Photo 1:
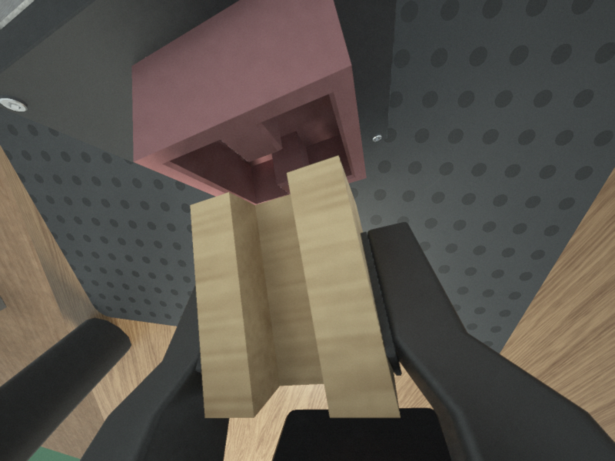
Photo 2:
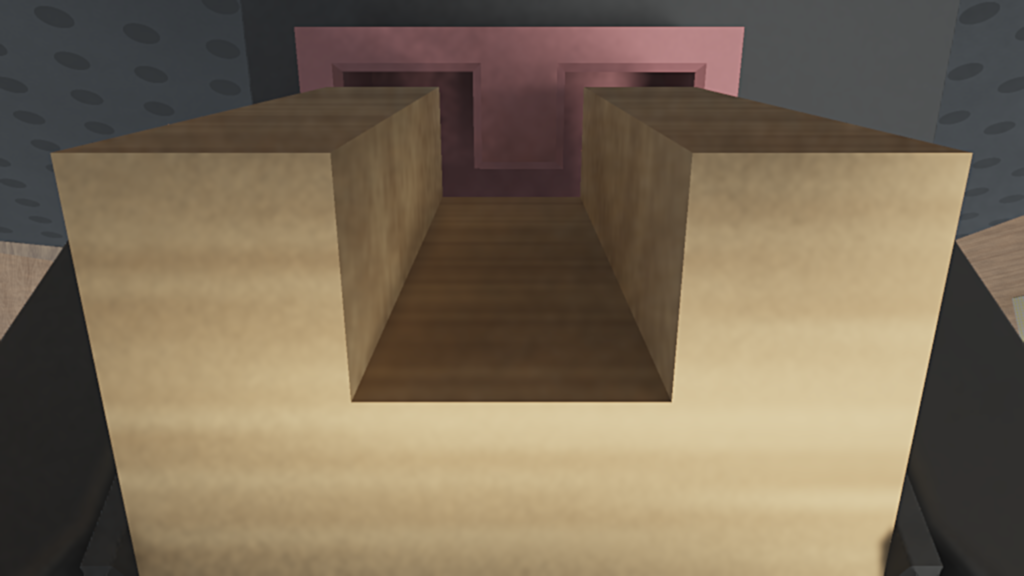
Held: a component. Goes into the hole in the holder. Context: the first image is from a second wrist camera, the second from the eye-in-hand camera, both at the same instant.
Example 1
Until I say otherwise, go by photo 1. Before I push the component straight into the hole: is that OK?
Yes. It's lined up and straight, so guide it straight in.
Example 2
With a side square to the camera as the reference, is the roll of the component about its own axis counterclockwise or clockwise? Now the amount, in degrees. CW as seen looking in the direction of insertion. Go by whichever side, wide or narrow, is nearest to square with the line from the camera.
counterclockwise, 20°
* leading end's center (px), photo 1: (289, 204)
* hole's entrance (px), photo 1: (279, 172)
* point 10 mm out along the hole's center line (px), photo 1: (284, 201)
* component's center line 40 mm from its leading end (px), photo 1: (313, 343)
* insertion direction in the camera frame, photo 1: [-0.18, -0.96, 0.21]
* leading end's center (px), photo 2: (511, 262)
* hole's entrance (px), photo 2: (518, 244)
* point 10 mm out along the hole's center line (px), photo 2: (519, 267)
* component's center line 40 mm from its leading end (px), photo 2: (511, 462)
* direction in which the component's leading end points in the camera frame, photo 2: [0.00, -0.33, 0.95]
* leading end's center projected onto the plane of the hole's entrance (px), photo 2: (511, 237)
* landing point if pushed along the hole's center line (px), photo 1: (283, 172)
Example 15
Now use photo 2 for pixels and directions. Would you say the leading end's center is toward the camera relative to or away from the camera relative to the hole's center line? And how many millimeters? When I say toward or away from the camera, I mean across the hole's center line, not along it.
toward, 1 mm
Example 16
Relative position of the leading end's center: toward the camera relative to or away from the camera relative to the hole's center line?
toward
